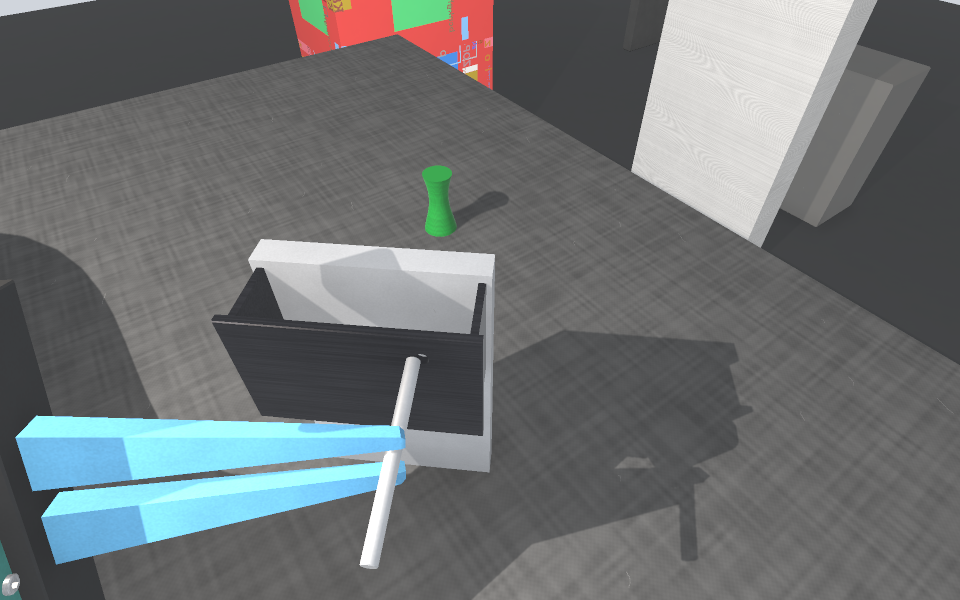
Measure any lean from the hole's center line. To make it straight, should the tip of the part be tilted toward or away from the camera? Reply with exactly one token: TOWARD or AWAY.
AWAY
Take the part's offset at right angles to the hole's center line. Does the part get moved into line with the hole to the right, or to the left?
right
